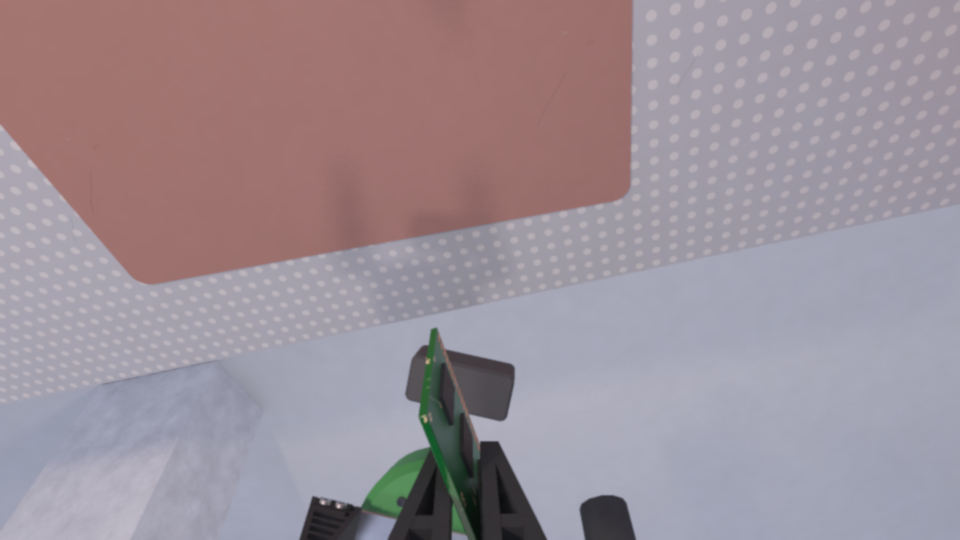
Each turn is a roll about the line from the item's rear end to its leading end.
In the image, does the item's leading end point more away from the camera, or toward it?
away
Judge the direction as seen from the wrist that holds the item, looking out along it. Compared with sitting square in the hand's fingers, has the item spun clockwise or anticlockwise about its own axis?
anticlockwise
